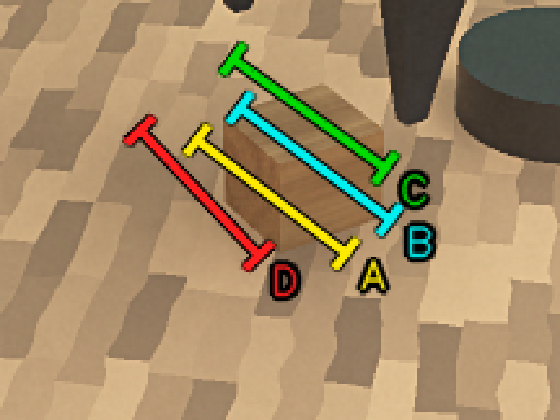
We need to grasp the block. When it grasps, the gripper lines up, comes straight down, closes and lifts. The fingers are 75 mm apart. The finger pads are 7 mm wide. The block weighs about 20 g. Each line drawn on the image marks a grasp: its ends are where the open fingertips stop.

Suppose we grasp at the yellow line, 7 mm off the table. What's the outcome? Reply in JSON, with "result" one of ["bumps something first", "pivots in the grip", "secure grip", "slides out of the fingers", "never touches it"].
{"result": "secure grip"}
